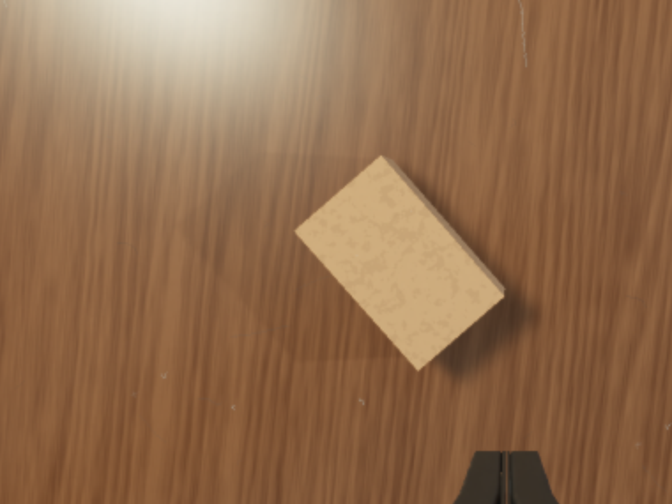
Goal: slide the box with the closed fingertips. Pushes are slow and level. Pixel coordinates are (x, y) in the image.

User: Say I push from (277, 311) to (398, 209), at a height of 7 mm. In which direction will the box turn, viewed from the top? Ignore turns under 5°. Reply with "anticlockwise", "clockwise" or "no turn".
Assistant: clockwise
